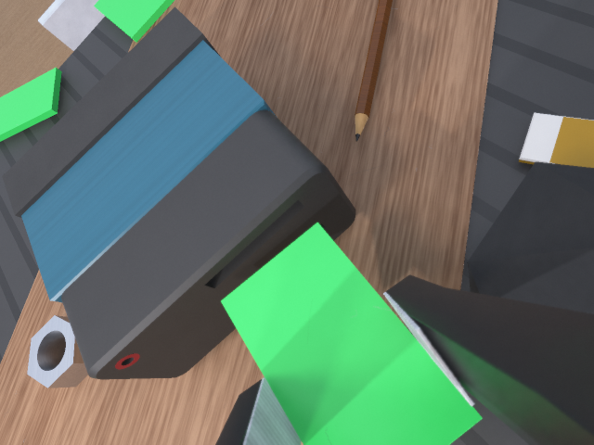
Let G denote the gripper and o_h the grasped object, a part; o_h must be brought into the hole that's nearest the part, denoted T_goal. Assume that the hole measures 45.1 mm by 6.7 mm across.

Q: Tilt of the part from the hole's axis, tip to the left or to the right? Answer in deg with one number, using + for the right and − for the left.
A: 1.4
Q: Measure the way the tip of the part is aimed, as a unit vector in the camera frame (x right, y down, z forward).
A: [-0.54, -0.68, 0.50]
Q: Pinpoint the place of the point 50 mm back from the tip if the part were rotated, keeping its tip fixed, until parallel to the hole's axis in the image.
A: (362, 386)
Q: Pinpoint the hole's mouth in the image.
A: (255, 245)
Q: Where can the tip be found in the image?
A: (271, 263)
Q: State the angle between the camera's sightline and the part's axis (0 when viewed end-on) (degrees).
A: 63.1 deg
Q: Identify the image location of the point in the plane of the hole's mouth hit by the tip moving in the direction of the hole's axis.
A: (259, 247)
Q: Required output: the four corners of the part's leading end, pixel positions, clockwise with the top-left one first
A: (220, 300), (317, 221), (321, 227), (227, 303)
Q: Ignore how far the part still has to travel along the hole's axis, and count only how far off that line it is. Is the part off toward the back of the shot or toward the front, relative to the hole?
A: Toward the back
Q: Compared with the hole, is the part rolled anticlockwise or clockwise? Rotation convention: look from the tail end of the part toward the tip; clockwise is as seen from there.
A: Clockwise
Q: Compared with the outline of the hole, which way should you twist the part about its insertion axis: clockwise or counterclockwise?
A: Twist it counterclockwise.
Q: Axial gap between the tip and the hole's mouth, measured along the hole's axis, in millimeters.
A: 8.3 mm
